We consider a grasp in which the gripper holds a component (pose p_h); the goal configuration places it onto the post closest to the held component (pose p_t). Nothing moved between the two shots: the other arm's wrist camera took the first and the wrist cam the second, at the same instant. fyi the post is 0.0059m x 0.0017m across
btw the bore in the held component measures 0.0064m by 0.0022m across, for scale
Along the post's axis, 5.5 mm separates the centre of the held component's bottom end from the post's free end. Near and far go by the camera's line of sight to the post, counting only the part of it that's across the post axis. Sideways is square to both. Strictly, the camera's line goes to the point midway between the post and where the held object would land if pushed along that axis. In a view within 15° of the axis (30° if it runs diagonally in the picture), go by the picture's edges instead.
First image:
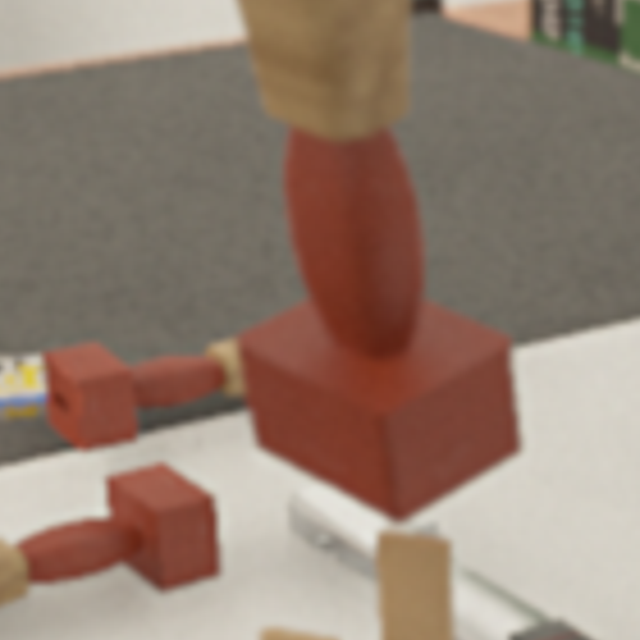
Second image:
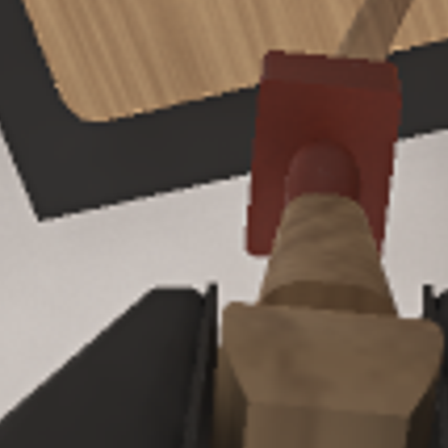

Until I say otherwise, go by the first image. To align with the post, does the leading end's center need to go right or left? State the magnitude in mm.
1.5 mm right
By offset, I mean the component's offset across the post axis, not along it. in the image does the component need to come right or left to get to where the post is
right
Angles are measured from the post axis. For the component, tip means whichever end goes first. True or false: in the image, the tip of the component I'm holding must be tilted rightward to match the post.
False
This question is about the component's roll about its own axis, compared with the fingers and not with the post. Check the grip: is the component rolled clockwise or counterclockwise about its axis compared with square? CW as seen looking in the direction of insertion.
Clockwise
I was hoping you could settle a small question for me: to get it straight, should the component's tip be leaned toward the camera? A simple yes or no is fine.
Yes
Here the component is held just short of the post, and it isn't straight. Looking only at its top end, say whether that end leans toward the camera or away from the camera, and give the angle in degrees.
Toward the camera, 11°
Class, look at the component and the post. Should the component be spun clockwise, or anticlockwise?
anticlockwise
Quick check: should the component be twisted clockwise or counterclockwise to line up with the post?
counterclockwise
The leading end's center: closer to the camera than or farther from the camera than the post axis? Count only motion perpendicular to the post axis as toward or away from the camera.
Farther
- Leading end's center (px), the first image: (387, 450)
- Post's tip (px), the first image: (413, 537)
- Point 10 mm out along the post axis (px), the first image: (407, 405)
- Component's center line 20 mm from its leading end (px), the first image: (350, 199)
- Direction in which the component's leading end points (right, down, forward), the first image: [0.12, 0.85, 0.52]
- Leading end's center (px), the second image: (321, 140)
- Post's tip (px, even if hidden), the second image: (344, 86)
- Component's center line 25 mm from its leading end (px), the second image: (321, 245)
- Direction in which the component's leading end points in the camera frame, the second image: [0.00, -0.37, 0.93]
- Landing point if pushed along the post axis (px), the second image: (333, 118)
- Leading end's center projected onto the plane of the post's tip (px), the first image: (390, 521)
